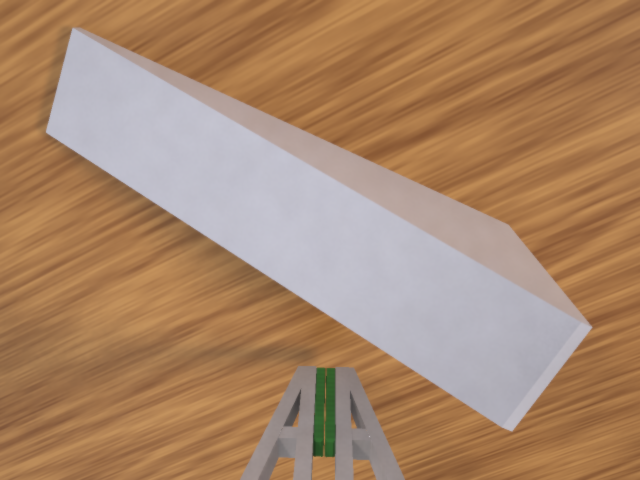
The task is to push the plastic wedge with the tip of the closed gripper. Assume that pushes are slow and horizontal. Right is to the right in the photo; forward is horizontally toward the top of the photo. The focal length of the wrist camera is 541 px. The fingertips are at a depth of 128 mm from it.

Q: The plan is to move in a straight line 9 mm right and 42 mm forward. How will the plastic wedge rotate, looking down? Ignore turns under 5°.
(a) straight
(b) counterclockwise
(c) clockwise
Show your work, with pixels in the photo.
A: The push goes from (325, 374) to (371, 207).
In the photo, it goes mostly up.
The center of mass is at (346, 228). Projected to the push's height, it's at (346, 217).
The push's line passes right of the center of mass.
Pushing up, right of the center of mass, turns it counterclockwise.
Answer: b
